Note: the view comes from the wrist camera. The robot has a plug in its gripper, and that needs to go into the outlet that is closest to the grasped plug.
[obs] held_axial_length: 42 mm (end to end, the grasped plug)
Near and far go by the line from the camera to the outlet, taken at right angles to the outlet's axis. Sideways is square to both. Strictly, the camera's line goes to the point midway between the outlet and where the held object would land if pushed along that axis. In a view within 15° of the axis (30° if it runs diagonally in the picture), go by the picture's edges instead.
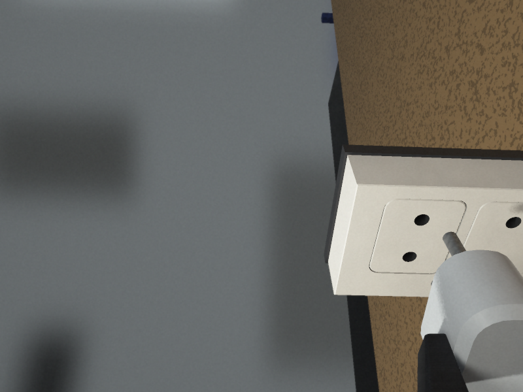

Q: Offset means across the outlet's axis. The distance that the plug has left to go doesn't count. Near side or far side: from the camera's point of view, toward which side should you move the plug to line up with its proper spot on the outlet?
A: Far side
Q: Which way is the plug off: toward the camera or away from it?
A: Toward the camera, 10.8 mm.
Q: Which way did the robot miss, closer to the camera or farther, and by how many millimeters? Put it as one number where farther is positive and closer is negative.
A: -10.8 mm
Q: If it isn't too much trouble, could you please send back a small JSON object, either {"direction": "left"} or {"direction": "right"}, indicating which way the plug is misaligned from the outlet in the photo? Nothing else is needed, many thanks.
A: {"direction": "right"}
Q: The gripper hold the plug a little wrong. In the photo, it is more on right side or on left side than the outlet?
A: Right side
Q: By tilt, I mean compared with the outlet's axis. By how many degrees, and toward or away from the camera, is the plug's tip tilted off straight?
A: 6.1 degrees, away from the camera.
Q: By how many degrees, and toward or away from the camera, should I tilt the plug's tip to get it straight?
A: 6.1 degrees, toward the camera.
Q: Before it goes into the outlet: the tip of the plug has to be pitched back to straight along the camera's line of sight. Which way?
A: Toward the lens
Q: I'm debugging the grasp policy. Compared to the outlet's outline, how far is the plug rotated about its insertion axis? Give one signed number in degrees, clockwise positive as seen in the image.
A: -2.7°
